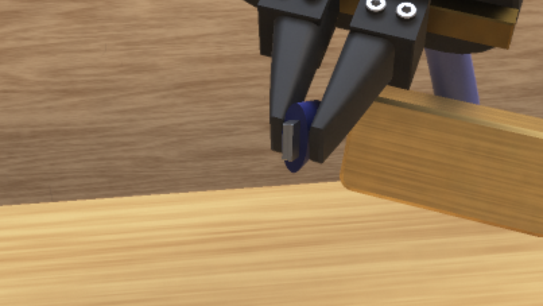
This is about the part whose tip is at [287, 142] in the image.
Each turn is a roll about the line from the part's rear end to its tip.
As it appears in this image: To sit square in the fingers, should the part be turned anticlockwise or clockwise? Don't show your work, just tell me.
clockwise
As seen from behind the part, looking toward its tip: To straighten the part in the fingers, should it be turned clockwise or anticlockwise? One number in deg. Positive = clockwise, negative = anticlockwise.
-11
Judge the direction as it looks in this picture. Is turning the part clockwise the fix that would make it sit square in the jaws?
yes
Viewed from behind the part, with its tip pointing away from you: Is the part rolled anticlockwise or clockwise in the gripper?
clockwise
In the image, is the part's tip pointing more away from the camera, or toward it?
toward
